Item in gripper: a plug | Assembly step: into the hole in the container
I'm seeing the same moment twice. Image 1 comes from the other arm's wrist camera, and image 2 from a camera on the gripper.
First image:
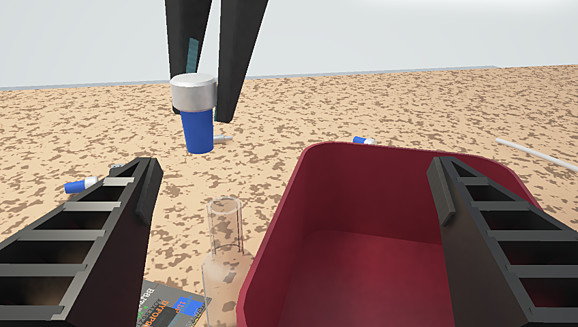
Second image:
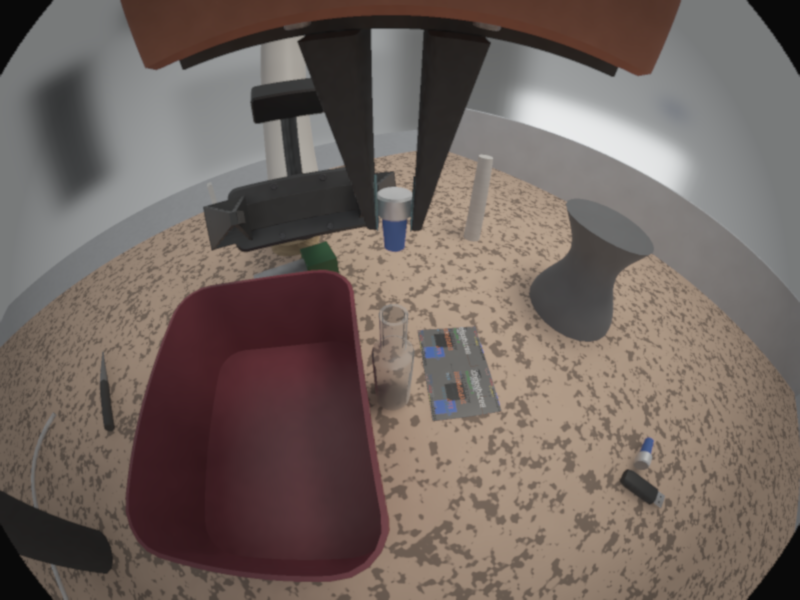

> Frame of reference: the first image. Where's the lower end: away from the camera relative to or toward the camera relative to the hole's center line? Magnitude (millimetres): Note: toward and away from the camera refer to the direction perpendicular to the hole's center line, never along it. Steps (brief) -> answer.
The first image: lower end at [200, 148], hole at [224, 205]
The second image: lower end at [394, 246], hole at [393, 314]
Let g be the gap along the axis, d the offset away from the first image's camera, and s the offset to the right in the first image
s ≈ -7.4 mm
In the first image it looks 21.5 mm out along the axis: 0.84 g + 0.54 d + 0.01 s = 21.5
In the second image it looks 31.2 mm out along the axis: 0.68 g - 0.6 d - 0.43 s = 31.2
Solving: g = 32.2 mm, d = -10.2 mm
Final answer: 10.2 mm toward

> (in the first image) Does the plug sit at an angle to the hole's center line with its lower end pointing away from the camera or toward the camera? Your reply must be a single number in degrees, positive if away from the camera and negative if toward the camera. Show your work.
If it were straight, the plug would be seen about 66° from end-on
It's seen about 66° from end-on
Its tail end leans 66 - 66 = 0°
Final answer: 0

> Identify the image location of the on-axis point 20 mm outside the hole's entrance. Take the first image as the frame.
[221, 164]

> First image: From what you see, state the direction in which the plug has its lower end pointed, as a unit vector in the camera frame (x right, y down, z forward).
[-0.02, 0.89, 0.46]

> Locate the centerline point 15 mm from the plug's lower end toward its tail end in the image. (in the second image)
[394, 217]

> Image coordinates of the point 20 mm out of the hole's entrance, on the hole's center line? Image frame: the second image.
[393, 284]

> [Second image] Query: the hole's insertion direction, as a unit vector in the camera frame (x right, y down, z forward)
[-0.02, 0.71, 0.70]

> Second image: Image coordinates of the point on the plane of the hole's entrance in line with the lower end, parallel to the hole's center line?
[393, 296]

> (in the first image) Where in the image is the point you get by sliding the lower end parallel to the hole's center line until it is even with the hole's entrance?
[207, 220]
